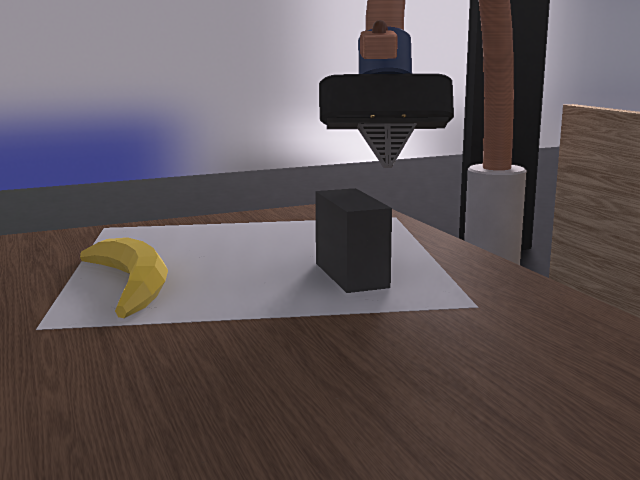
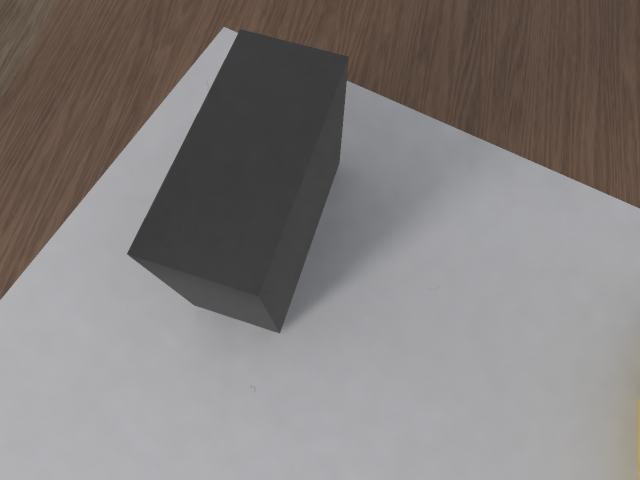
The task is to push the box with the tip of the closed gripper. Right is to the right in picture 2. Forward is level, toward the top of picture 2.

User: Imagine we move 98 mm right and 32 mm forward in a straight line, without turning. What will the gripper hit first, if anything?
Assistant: Nothing
